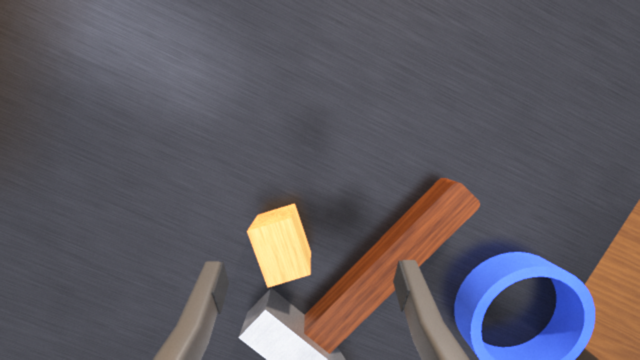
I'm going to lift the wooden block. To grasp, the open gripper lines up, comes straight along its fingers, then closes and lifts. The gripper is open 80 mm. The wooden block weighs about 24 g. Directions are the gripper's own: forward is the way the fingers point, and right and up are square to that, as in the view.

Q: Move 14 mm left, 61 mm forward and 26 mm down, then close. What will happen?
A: It's held firmly, and lifts cleanly.

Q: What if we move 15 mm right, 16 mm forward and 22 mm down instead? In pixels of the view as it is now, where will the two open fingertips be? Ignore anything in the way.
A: (267, 274) and (408, 273)

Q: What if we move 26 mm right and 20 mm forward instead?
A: (284, 240) and (433, 239)

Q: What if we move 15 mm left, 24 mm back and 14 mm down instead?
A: (181, 341) and (368, 338)

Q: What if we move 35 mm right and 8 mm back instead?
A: (301, 287) and (476, 285)

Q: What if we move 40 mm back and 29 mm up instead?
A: (176, 323) and (443, 319)

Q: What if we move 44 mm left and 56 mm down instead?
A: (165, 335) and (304, 333)

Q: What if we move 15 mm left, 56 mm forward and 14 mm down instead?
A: (228, 215) and (349, 214)

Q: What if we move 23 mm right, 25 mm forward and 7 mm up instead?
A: (279, 224) and (428, 224)
